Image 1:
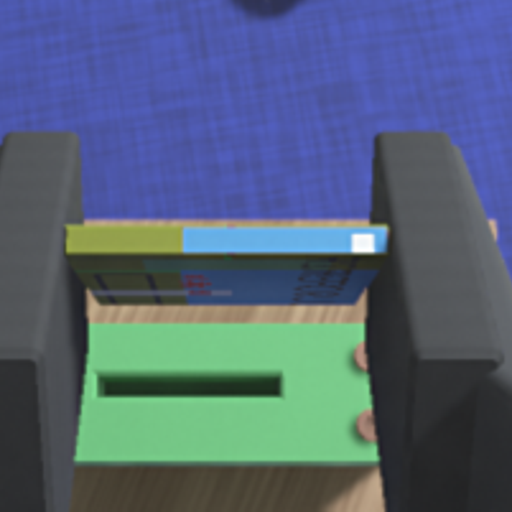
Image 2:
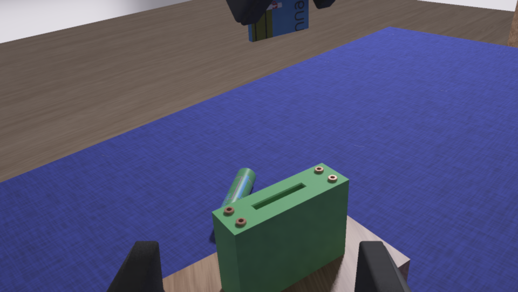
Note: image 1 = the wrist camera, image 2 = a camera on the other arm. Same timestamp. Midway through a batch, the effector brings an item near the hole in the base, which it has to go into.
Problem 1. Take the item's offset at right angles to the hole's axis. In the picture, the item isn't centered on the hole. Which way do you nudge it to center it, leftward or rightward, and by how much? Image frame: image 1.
Leftward, 5.4 mm
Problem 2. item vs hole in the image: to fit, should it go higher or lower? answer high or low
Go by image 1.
low
